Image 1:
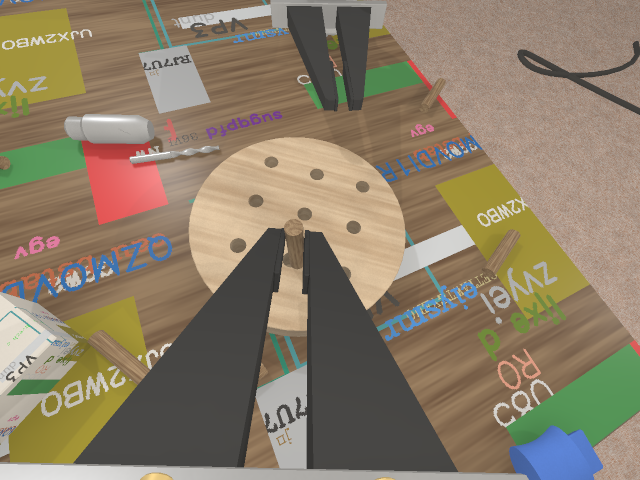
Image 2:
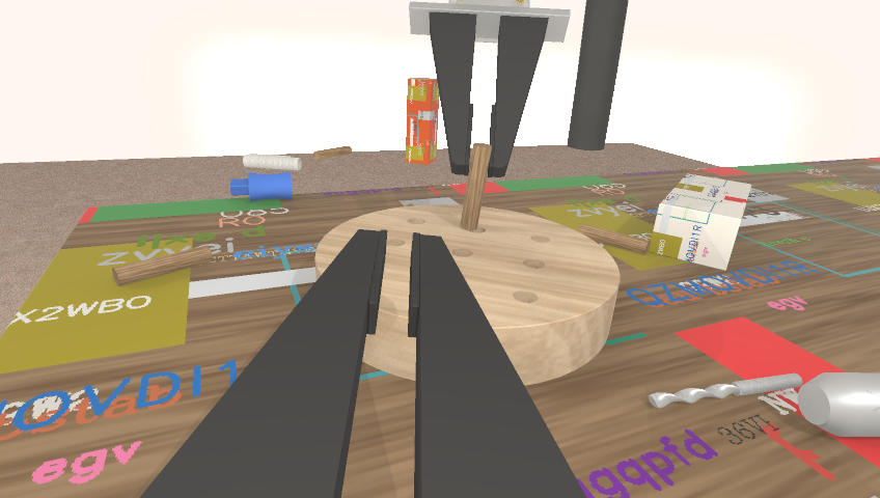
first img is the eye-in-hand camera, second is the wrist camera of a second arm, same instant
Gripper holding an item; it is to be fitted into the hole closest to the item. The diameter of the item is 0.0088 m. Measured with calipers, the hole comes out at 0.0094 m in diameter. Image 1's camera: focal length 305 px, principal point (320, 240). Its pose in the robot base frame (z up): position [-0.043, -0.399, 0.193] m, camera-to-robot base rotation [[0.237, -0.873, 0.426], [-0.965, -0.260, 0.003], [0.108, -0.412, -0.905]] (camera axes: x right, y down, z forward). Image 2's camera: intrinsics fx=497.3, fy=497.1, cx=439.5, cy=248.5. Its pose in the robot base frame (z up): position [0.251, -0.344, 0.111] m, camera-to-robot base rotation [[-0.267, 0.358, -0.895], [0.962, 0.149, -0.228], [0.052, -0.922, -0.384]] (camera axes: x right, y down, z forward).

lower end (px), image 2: (468, 227)
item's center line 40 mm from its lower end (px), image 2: (481, 149)
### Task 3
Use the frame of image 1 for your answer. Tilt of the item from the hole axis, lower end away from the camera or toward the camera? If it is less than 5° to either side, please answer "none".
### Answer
none
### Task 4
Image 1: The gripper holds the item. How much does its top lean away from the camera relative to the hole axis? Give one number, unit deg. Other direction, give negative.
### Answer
2
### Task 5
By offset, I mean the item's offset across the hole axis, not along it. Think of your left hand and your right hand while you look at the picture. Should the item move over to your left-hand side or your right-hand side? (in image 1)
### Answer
It should move over to the left-hand side.
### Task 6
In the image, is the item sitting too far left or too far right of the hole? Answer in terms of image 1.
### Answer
Right
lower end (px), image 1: (297, 262)
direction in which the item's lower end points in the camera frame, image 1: [-0.02, 0.44, 0.90]
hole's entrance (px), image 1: (290, 259)
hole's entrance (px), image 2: (476, 229)
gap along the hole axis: 1 mm
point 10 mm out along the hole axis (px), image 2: (478, 210)
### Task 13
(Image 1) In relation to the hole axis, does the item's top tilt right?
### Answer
no
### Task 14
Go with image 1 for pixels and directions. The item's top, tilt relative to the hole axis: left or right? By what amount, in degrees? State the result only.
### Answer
left, 5°
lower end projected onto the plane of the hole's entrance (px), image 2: (468, 228)
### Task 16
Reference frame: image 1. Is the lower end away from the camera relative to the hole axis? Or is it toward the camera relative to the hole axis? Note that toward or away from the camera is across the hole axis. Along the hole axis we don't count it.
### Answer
toward
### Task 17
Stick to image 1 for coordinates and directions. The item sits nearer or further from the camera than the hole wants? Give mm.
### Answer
Nearer, 1 mm.
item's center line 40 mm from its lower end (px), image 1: (293, 229)
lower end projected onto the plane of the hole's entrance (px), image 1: (297, 262)
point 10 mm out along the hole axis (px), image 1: (291, 253)
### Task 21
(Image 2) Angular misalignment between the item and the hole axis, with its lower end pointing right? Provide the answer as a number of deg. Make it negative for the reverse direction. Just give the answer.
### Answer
-5
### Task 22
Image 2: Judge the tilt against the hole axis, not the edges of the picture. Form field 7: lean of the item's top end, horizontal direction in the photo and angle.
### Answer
Right, 5°
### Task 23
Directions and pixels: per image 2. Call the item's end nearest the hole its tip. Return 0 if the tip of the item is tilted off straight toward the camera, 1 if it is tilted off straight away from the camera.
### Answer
1
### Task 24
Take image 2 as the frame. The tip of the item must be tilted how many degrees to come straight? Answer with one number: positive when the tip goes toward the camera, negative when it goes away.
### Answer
+2°
